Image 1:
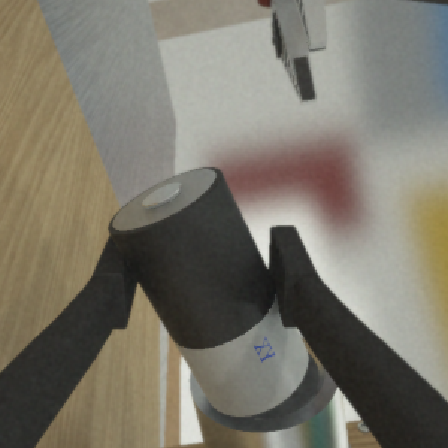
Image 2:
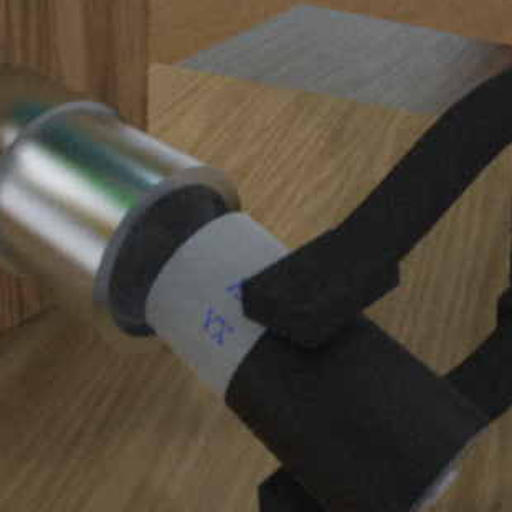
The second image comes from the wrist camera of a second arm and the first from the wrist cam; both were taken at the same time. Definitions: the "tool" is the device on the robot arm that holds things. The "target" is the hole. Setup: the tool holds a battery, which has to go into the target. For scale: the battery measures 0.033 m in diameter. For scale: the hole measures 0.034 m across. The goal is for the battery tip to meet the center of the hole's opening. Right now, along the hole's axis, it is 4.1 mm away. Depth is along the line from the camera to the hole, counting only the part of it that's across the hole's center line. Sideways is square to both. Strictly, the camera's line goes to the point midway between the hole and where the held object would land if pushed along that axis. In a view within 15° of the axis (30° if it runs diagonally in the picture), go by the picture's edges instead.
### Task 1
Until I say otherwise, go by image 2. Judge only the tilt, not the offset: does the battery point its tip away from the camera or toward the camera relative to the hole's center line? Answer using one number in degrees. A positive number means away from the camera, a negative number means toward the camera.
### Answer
-10
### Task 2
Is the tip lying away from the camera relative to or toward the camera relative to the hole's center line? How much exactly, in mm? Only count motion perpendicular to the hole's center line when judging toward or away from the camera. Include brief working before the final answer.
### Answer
Image 2: tip at [199, 269], hole at [172, 261]
Image 1: tip at [255, 370], hole at [262, 369]
Let g be the gap along the axis, d the offset away from image 2's camera, and s the offset downward in image 2
s ≈ -1.7 mm
In image 2 it looks 6.0 mm out along the axis: 0.82 g + 0.57 d = 6.0
In image 1 it looks 0.2 mm out along the axis: 0.75 g - 0.46 d + 0.47 s = 0.2
Solving: g = 4.1 mm, d = 4.6 mm
=> Away, 4.6 mm
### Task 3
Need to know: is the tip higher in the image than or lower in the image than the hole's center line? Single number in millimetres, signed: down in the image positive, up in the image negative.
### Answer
-1.7
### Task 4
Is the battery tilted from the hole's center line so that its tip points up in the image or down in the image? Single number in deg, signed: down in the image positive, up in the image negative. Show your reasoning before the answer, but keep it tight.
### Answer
Tip at [199, 269]
50 mm back along its center line: [382, 442]
If it were straight, that would be at [399, 398]
The difference has a component of 47.1 px down in the image
At about 5.48 px/mm, that's 47.1 / 5.48 = 8.6 mm
Its rear end leans asin(8.6 / 50) = 10° that way, so its tip points up in the image
=> -10
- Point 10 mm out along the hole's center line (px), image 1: [257, 343]
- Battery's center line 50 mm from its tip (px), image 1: [182, 232]
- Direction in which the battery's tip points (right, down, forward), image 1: [0.43, 0.85, 0.31]
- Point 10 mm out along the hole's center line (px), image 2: [204, 282]
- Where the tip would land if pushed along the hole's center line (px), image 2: [186, 261]
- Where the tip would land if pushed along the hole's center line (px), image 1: [257, 380]
